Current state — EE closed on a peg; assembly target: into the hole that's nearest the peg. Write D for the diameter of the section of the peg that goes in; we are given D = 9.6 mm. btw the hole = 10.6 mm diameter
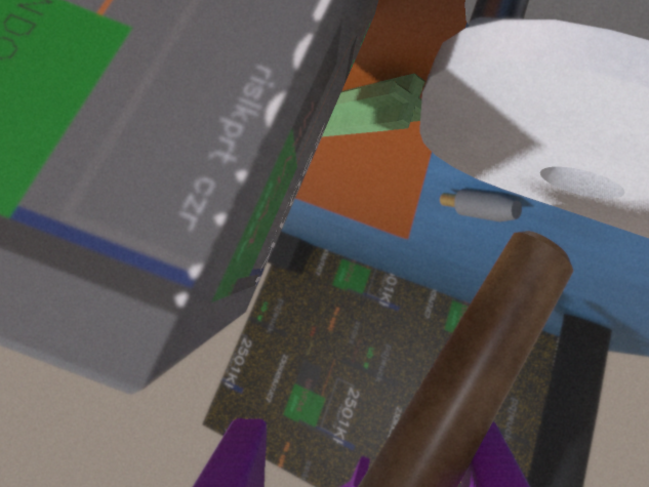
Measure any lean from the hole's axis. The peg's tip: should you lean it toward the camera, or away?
toward
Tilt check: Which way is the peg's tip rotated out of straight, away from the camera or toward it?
The tip is rotated 9° away from the camera.
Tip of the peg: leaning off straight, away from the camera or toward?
Away
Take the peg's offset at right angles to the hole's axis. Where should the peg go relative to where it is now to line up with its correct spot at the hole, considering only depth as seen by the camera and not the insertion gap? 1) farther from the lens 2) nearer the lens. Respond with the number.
2
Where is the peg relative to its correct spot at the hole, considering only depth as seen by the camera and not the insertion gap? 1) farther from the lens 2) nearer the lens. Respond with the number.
1
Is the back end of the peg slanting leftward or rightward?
It slants leftward.
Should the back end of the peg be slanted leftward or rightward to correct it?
It should be slanted rightward.
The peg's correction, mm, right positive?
2.7 mm
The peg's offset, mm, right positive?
-2.7 mm
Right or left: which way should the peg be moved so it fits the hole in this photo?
right
